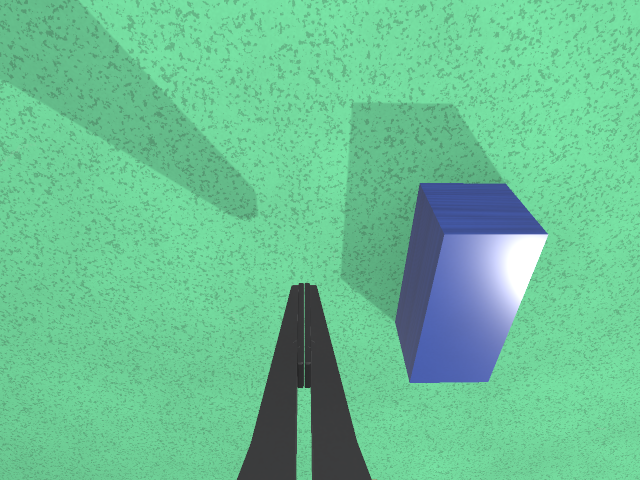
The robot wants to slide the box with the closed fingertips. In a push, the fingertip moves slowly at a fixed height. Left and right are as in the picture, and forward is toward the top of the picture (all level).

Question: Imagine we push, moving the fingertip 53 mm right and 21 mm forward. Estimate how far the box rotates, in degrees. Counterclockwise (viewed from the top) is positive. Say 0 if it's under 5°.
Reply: -30

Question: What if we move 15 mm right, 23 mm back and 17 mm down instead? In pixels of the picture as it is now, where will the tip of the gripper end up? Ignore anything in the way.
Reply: (344, 306)

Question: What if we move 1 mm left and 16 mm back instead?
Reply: (301, 329)
